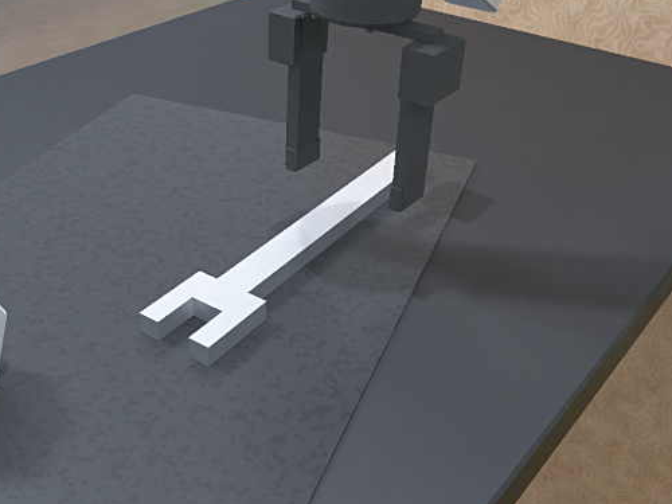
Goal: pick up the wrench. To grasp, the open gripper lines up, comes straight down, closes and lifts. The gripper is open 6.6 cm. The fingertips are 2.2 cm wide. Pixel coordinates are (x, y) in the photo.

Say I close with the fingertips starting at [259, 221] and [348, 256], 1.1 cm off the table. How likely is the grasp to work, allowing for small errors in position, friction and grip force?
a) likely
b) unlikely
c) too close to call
c
